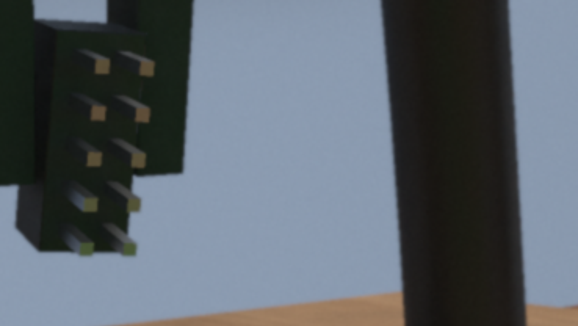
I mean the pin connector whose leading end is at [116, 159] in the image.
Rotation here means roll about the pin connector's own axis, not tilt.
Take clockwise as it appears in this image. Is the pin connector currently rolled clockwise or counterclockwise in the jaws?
clockwise
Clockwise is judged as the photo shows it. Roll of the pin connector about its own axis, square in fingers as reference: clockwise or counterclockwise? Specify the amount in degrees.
5 deg clockwise
